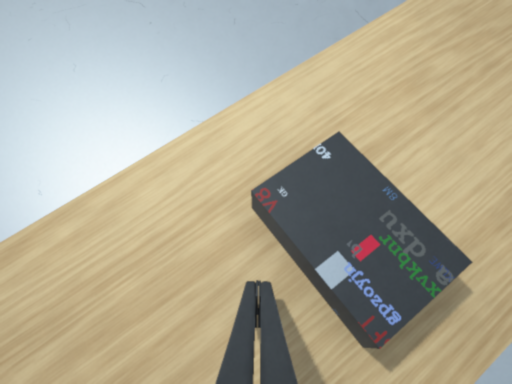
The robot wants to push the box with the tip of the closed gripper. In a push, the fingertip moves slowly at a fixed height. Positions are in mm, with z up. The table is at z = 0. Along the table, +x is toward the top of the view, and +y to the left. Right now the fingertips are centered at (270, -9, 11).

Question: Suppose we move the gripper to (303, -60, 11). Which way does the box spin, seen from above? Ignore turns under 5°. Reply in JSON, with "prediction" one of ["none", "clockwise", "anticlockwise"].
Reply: {"prediction": "none"}

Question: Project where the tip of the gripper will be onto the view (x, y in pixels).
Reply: (347, 235)

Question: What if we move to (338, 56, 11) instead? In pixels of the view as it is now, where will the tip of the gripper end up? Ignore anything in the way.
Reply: (153, 181)

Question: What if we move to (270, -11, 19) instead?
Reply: (262, 293)

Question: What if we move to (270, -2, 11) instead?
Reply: (246, 295)

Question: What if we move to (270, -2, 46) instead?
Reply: (244, 285)

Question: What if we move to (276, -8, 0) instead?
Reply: (256, 286)
